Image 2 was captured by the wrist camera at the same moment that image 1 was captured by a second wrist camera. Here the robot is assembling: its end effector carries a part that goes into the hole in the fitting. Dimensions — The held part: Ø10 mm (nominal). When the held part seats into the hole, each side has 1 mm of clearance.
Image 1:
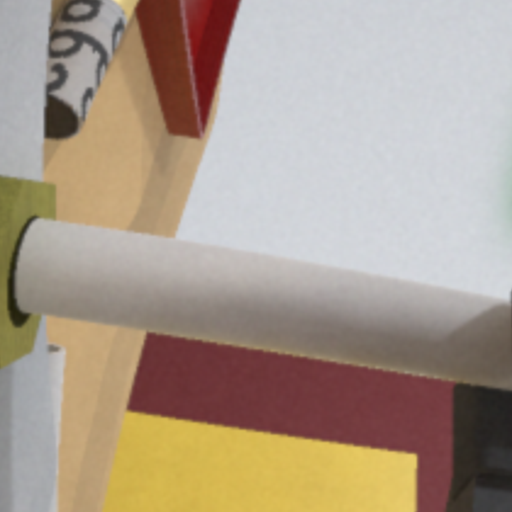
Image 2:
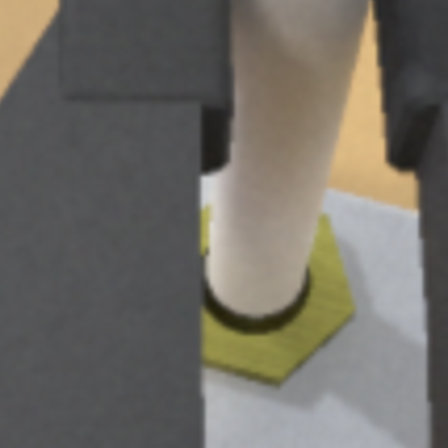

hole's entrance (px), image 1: [27, 271]
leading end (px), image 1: [31, 265]
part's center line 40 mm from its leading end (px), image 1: [395, 324]
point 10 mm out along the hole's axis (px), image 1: [115, 285]
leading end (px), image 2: [255, 270]
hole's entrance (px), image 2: [253, 280]
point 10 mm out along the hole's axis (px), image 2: [259, 243]
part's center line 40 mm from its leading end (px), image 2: [285, 79]
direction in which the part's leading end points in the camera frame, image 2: [0.00, 0.52, 0.86]
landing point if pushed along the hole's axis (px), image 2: [255, 270]
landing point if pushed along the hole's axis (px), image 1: [30, 265]
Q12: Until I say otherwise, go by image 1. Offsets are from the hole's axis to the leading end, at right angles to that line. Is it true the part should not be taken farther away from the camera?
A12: Yes
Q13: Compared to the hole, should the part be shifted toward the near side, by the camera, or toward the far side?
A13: Toward the near side, 1 mm.
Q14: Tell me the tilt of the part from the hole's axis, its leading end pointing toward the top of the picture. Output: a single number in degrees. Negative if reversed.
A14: 0
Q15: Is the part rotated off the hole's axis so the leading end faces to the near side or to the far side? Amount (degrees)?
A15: 0 deg
